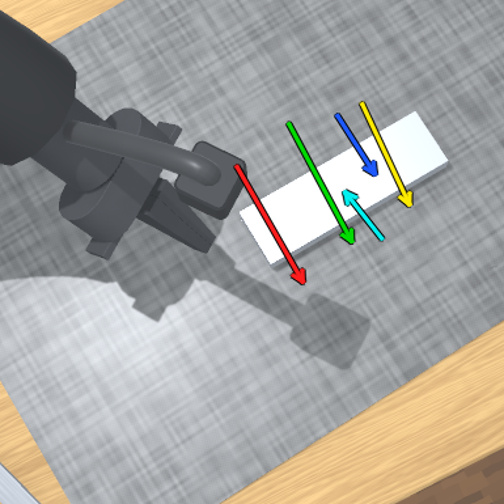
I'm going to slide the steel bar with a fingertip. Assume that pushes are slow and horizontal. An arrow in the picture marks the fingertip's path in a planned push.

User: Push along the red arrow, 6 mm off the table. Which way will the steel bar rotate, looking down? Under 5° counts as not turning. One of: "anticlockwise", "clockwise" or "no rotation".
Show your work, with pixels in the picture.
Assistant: The push goes from [236, 166] to [302, 281].
In the picture, it goes mostly down.
The center of mass is at [344, 189].
The push's line passes left of the center of mass.
Pushing down, left of the center of mass, turns it counterclockwise.
Answer: anticlockwise
